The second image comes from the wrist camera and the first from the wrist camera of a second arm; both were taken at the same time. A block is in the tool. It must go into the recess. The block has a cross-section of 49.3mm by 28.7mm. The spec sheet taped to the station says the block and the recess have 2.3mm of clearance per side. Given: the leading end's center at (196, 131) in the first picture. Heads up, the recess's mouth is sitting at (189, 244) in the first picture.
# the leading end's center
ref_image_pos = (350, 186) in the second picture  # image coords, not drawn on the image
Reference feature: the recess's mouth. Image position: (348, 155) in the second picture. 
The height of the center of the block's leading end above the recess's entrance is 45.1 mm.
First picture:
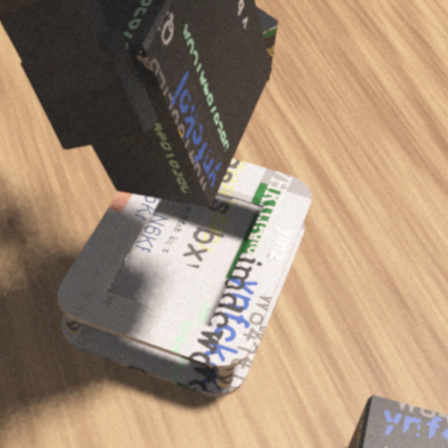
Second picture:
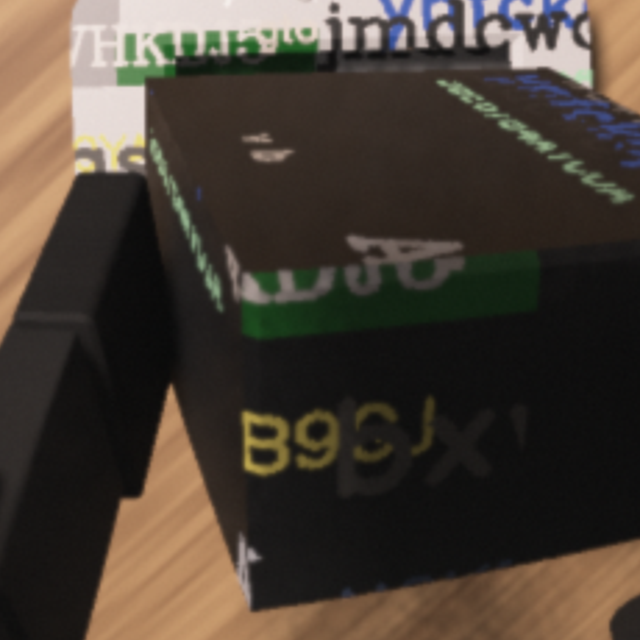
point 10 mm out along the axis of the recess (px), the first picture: (190, 223)
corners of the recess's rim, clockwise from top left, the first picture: (172, 175), (264, 204), (208, 324), (106, 289)
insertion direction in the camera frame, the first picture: [-0.06, 0.61, 0.79]
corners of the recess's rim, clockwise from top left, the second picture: (174, 55), (511, 44), (519, 249), (184, 266)
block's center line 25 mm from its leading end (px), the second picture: (421, 265)
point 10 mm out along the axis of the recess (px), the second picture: (353, 159)
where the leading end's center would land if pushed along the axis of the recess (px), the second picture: (331, 162)
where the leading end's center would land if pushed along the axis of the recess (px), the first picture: (189, 237)
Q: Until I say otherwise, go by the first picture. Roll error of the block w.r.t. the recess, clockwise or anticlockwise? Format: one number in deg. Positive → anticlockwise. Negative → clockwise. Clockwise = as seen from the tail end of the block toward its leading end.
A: -2
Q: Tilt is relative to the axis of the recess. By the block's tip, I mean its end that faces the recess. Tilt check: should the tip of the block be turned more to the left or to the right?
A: left
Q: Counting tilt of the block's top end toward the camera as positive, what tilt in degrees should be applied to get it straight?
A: -7°
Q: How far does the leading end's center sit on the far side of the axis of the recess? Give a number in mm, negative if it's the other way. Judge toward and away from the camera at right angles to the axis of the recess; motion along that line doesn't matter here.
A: 3.1
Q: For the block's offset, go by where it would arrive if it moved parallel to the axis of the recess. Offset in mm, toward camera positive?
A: -3.1 mm
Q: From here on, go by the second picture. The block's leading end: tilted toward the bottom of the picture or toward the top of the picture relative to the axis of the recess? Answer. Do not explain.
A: up
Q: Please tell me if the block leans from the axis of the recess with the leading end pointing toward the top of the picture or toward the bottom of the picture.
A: up
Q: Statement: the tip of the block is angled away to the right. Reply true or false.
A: false
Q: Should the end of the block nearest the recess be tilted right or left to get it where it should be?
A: right
